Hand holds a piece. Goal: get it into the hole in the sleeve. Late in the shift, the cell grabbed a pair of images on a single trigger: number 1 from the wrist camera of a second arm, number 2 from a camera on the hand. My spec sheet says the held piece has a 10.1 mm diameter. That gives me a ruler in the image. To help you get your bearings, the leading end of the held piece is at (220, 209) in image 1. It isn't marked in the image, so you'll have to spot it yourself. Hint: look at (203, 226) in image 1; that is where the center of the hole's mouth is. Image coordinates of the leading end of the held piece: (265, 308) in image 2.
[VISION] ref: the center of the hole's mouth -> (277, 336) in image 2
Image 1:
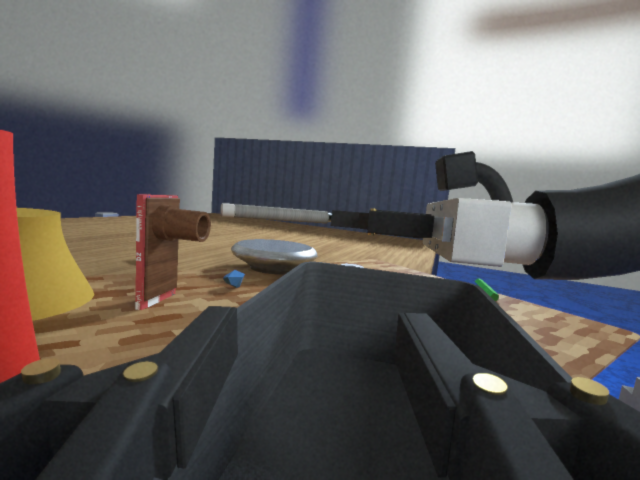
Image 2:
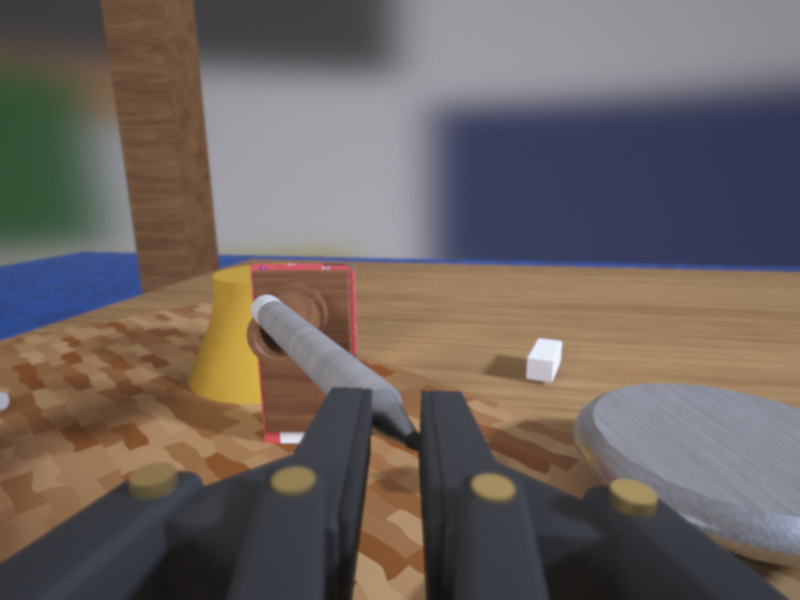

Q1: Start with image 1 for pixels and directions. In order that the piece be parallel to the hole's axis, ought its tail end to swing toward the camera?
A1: Yes
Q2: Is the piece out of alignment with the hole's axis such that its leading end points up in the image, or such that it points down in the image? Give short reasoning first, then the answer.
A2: Leading end at (220, 209)
50 mm back along its center line: (285, 214)
If it were straight, that would be at (285, 216)
The difference has a component of 3.4 px up in the image
At about 1.32 px/mm, that's 3.4 / 1.32 = 2.6 mm
Its tail end leans asin(2.6 / 50) = 3° that way, so its leading end points down in the image
=> Down
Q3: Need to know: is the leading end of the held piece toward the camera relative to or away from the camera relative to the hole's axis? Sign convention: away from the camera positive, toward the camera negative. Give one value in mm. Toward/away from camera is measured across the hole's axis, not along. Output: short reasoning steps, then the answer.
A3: Image 1: leading end at (220, 209), hole at (203, 226)
Image 2: leading end at (265, 308), hole at (277, 336)
Let g be the gap along the axis, d the offset away from image 1's camera, and s the offset downward in image 1
s ≈ -14.2 mm
In image 1 it looks 10.8 mm out along the axis: 0.89 g + 0.46 d + 0.01 s = 10.8
In image 2 it looks -9.0 mm across the axis (right is positive): 0.83 d + 0.55 s = -9.0
Solving: g = 13.0 mm, d = -1.4 mm
=> -1.4
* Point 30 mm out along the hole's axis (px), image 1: (241, 231)
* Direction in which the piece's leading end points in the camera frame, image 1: [-0.93, -0.04, -0.36]
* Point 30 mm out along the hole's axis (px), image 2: (253, 367)
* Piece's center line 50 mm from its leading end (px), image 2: (315, 353)
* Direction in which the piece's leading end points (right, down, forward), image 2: [-0.49, -0.21, 0.85]
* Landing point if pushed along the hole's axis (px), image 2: (275, 299)
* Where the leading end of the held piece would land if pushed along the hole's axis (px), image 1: (204, 208)
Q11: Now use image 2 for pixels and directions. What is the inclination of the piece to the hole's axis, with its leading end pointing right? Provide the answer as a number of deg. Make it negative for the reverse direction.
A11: -29
